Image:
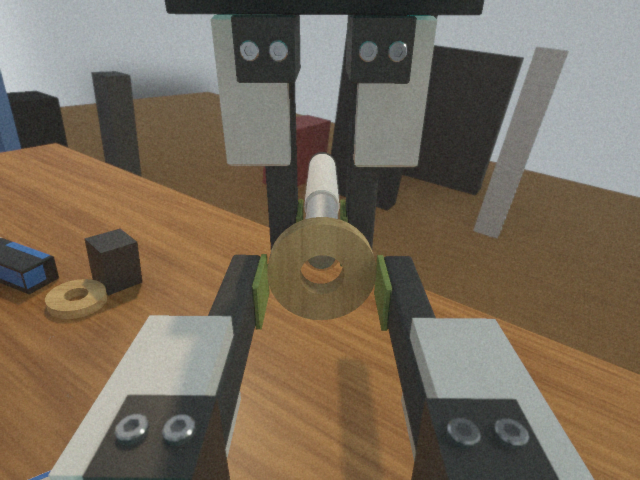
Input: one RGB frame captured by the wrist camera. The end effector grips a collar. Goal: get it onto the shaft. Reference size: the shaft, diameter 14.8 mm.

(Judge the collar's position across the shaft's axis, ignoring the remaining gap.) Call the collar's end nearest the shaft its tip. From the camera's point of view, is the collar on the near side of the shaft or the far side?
The far side.

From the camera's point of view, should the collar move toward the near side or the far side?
Toward the near side.

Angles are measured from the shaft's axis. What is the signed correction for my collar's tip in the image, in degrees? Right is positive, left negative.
2°
